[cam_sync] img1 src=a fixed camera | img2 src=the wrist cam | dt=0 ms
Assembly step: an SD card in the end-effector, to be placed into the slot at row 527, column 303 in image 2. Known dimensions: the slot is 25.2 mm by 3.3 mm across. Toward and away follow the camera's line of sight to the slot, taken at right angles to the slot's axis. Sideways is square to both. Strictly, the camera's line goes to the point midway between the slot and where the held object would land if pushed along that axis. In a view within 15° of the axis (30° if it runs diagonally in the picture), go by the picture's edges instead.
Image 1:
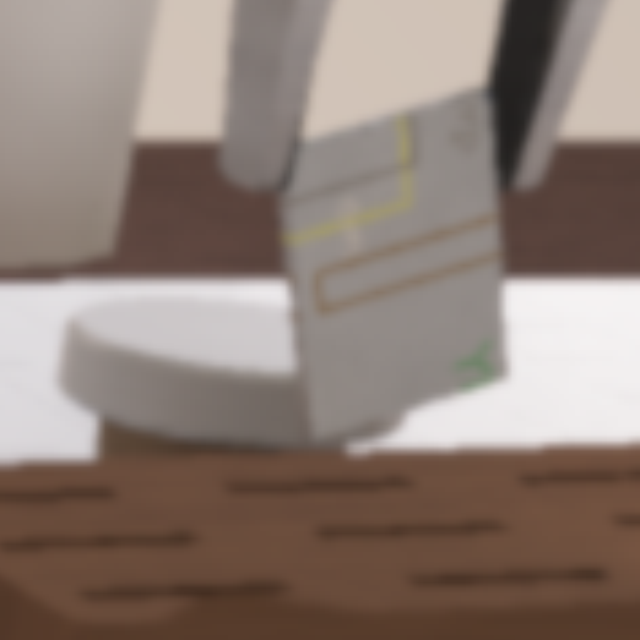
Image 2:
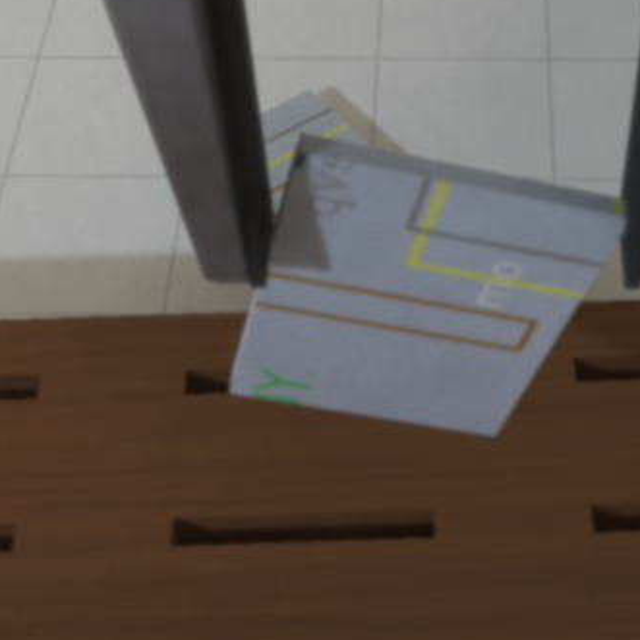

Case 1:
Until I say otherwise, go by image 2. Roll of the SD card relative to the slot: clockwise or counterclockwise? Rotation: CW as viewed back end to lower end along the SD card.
clockwise

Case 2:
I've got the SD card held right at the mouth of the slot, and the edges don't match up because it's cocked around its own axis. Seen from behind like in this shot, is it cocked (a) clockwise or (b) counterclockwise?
a

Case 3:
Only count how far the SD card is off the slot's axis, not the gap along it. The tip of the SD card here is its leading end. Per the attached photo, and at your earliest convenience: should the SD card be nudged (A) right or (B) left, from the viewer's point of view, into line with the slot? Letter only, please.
B

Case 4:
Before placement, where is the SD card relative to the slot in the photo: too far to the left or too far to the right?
It's too far to the right.

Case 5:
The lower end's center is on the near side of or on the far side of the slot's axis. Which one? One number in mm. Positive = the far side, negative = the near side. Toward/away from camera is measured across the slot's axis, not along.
+2.4

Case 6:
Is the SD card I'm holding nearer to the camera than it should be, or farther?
It's farther than it should be.

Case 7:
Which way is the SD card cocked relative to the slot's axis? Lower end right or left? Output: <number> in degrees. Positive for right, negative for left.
-15

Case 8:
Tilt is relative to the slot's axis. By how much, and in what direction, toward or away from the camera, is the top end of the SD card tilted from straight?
9° toward the camera

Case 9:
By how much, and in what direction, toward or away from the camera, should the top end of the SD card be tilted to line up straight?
9° away from the camera
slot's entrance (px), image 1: (411, 530)
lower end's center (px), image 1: (406, 409)
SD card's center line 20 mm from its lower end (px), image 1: (391, 230)
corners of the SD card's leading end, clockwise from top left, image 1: (302, 439), (499, 377), (510, 379), (312, 442)
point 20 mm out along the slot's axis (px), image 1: (452, 354)
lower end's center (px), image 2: (365, 406)
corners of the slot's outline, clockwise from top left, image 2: (173, 517), (434, 509), (435, 537), (170, 546)
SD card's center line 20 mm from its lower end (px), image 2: (424, 275)
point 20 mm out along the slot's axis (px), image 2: (283, 399)
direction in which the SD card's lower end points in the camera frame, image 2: [-0.26, 0.47, 0.84]
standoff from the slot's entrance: 14.8 mm
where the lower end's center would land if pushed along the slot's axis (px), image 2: (372, 499)
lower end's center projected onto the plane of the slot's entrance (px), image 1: (376, 539)

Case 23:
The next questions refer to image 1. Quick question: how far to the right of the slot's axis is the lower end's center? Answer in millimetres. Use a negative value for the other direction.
-3.4

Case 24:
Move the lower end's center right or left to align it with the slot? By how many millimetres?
3.4 mm right
